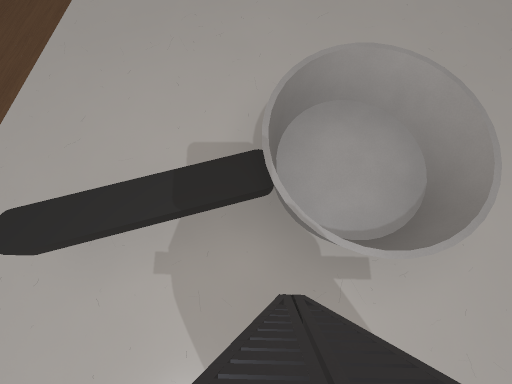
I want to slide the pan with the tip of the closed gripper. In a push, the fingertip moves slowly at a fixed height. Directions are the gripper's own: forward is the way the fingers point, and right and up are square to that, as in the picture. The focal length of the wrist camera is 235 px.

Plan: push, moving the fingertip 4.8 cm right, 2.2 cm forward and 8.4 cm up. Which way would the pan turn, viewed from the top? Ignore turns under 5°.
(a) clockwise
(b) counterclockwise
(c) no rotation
b

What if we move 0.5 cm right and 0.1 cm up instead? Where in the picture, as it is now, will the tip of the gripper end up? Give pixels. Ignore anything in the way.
(301, 303)
